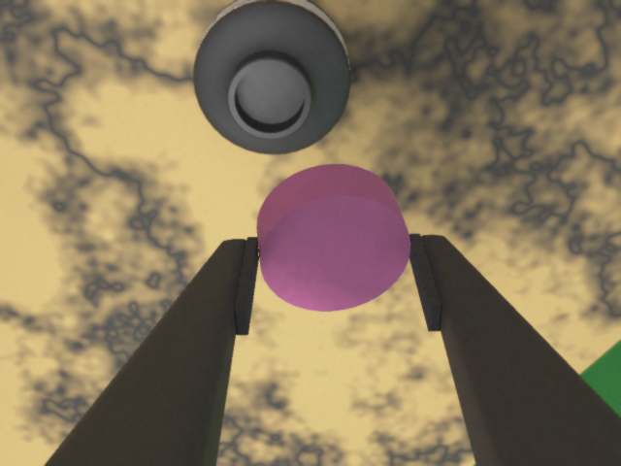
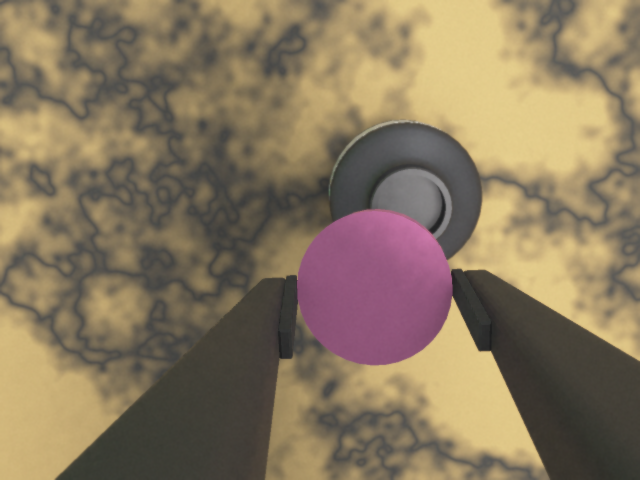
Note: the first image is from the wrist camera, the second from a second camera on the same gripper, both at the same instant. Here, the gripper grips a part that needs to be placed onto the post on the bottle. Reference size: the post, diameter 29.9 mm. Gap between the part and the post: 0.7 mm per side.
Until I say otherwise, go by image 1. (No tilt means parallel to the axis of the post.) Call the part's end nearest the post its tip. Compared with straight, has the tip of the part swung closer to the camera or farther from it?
closer
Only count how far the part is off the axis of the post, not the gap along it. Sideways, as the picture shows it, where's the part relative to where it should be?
Too far right
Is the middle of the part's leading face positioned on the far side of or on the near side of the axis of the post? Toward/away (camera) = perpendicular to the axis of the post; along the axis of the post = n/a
Near side
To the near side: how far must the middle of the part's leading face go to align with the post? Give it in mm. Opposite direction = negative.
-2.2
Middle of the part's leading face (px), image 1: [328, 223]
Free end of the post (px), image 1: [269, 100]
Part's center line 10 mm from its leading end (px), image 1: [334, 250]
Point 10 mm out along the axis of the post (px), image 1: [267, 110]
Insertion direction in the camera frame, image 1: [-0.01, -0.51, 0.86]
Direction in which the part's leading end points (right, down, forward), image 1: [-0.13, -0.62, 0.77]
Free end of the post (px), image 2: [411, 208]
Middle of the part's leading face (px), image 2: [376, 281]
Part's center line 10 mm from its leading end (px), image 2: [374, 287]
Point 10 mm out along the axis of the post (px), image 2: [415, 214]
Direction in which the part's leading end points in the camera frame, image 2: [0.13, -0.07, 0.99]
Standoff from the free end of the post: 87.6 mm
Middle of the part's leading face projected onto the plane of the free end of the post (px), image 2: [359, 212]
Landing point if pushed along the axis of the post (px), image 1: [322, 97]
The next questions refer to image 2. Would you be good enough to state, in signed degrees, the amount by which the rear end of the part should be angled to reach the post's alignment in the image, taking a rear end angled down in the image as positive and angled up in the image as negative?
+8.3°
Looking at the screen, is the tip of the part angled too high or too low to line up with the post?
Too low
